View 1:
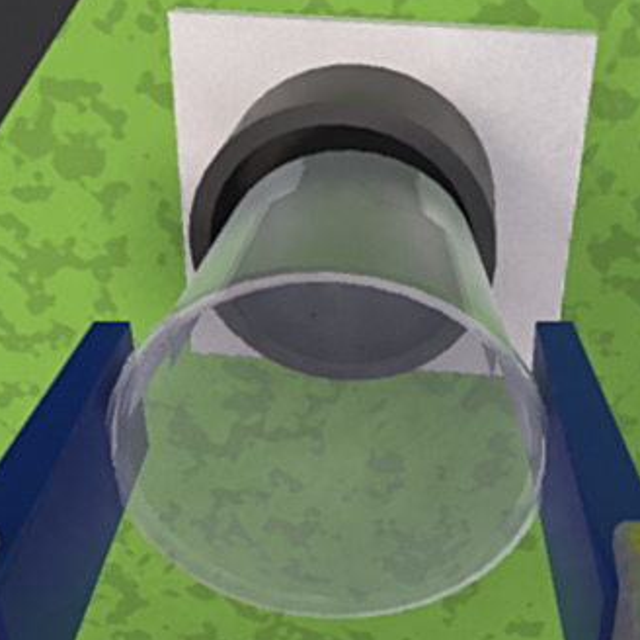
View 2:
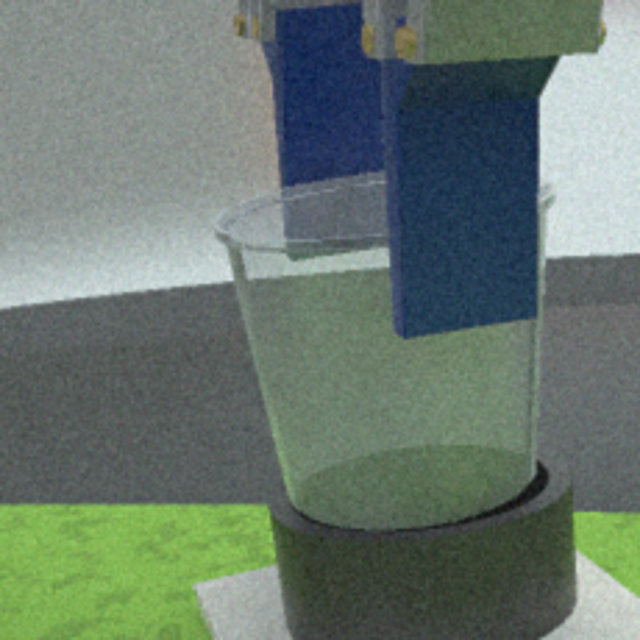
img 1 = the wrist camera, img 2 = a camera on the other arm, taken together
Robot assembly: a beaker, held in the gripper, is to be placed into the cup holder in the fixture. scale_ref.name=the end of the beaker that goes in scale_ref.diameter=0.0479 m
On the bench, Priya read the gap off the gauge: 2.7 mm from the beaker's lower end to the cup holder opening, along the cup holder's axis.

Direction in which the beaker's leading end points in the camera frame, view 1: [0.01, -0.48, 0.88]
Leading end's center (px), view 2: (411, 475)
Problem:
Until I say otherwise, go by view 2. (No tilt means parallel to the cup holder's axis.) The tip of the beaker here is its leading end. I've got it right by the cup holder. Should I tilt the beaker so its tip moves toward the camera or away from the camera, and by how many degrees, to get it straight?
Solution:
Tip toward the camera, 4°
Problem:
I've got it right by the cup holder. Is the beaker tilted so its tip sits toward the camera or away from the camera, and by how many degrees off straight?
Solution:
Tip away from the camera, 4°
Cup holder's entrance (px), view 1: (341, 251)
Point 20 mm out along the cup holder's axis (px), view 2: (410, 385)
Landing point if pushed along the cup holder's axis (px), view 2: (413, 489)
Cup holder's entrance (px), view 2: (419, 484)
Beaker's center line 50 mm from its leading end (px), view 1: (330, 444)
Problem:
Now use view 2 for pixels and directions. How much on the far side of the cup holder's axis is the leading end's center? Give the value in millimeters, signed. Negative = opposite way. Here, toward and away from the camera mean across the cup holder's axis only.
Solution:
-2.4
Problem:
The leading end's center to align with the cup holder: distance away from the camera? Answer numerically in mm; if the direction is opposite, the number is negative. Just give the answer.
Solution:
2.4
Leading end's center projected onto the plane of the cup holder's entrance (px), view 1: (351, 261)
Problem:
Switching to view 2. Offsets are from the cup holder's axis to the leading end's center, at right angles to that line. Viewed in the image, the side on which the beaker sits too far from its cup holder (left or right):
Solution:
Left
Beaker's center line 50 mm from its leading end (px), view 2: (386, 222)
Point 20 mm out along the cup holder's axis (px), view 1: (326, 303)
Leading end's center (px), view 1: (349, 268)
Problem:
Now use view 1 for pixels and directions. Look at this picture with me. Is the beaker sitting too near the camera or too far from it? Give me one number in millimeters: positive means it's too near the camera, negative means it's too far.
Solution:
-1.5 mm
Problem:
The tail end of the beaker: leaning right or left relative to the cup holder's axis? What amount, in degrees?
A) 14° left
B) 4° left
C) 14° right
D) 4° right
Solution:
D
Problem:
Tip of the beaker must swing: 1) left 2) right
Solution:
2
